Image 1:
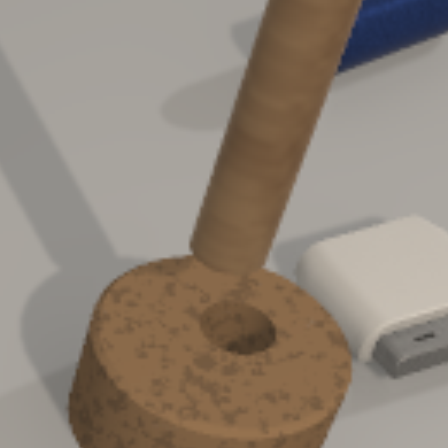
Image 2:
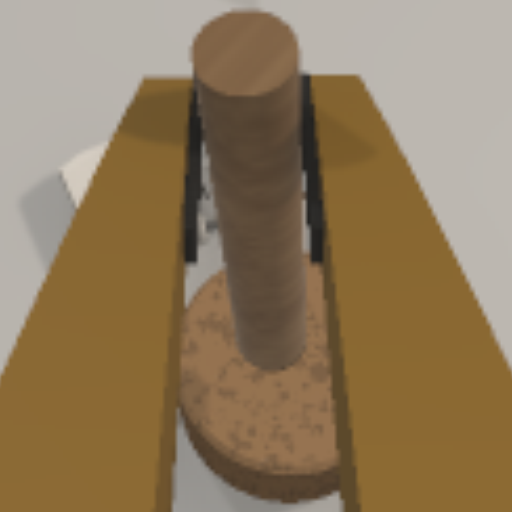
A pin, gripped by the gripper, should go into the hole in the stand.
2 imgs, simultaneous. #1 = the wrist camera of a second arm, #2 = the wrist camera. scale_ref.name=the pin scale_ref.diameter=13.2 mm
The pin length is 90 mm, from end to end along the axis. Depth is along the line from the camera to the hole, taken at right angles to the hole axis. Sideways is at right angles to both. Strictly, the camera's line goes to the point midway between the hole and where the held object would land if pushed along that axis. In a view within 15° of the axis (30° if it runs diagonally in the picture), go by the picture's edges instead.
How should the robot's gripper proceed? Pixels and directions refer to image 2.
Tilt the pin's top 2° to the right, pivoting on its lower end. Shift the pin 6.2 mm further from the camera. Then push it straight in.
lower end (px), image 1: (228, 249)
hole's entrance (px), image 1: (237, 327)
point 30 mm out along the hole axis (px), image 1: (287, 194)
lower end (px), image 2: (271, 336)
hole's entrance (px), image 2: (272, 338)
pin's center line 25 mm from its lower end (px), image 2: (266, 278)
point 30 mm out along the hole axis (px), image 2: (273, 276)
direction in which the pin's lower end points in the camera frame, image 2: [0.08, 0.60, 0.79]
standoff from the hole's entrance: 17.2 mm
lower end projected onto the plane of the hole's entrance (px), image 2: (270, 369)
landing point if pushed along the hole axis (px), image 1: (202, 323)
